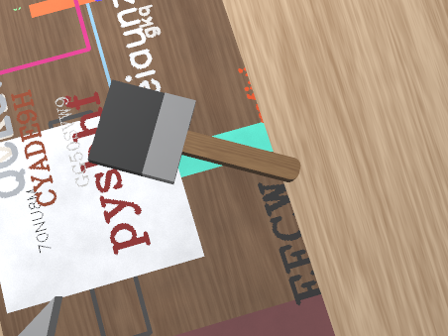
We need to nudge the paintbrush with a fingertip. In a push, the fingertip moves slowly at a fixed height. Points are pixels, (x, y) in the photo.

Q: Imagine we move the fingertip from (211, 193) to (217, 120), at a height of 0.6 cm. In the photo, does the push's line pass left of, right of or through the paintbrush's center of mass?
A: Right of it

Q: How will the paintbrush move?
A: It slides, and turns counterclockwise by about 30° (seen from above).
